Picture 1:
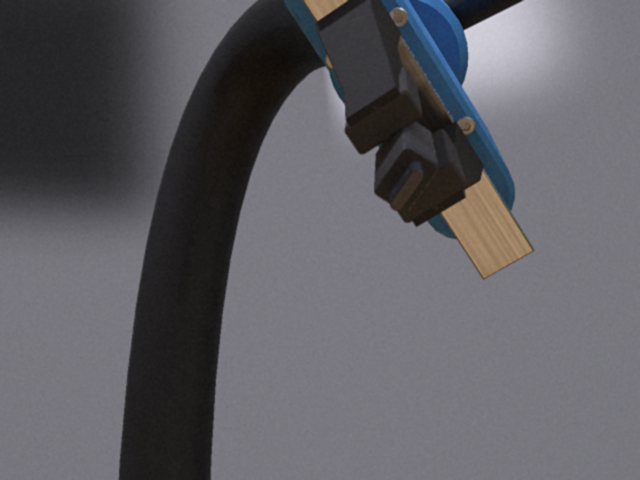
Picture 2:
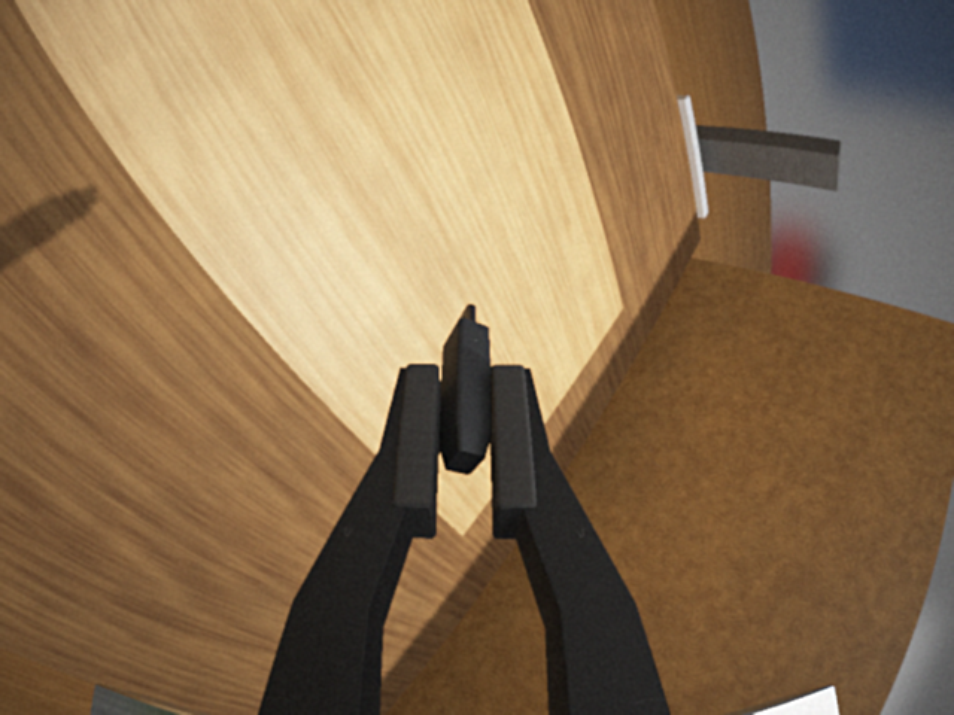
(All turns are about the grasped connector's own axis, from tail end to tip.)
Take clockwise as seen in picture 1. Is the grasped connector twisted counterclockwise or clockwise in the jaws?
counterclockwise
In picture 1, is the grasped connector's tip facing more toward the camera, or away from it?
toward
